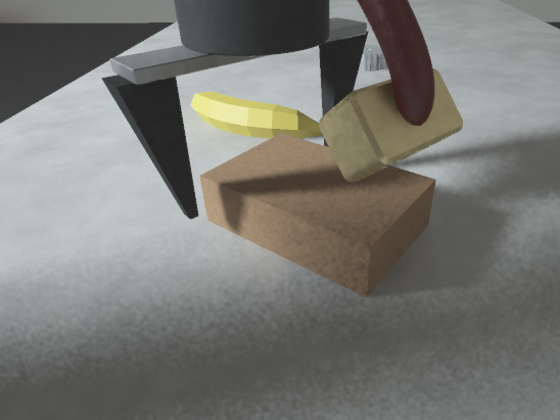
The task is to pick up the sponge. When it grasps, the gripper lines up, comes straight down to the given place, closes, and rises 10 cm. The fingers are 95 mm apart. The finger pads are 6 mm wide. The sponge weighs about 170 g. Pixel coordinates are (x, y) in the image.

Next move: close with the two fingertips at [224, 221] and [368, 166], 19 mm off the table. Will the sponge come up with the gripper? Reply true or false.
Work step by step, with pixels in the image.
Way in: clear.
The fingers overlap it by 11 mm from their tips.
Width at the pads: 73 mm
Once gripped, the pads press on it about 20° from head-on.
Weight: about 170 g
Center of mass: [316, 200], 7 mm horizontally from the middle of where it's gripped
The pads can hold that.
Answer: true
